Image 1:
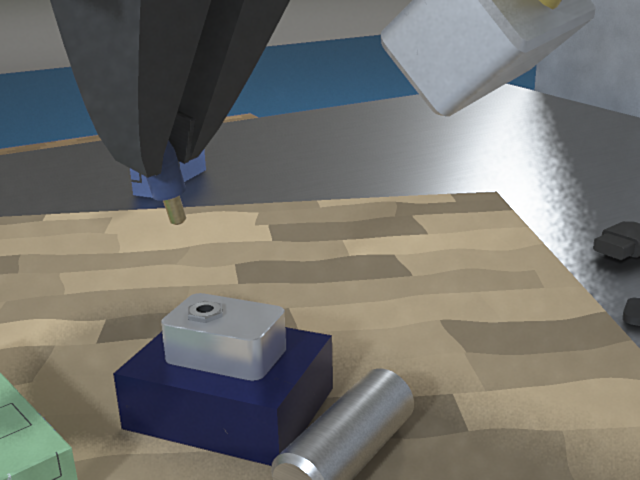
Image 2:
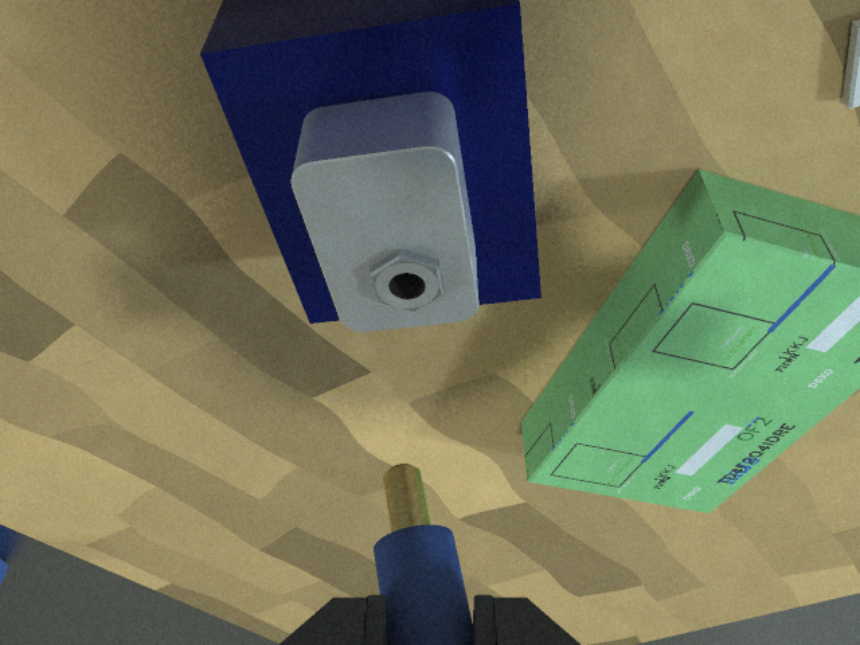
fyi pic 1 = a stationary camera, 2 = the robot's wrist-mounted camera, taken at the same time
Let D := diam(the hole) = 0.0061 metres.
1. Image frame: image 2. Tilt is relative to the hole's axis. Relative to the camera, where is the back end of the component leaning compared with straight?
Away from the camera

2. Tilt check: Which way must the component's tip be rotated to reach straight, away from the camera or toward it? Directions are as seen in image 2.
The tip must be rotated 4° away from the camera.

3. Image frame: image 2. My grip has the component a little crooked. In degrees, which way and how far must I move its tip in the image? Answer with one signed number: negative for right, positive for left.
-11°

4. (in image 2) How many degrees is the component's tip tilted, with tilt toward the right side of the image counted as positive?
-11°

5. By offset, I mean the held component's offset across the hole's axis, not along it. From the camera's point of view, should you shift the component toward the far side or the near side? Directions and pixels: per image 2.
The near side

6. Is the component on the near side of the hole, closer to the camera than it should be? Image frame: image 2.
No
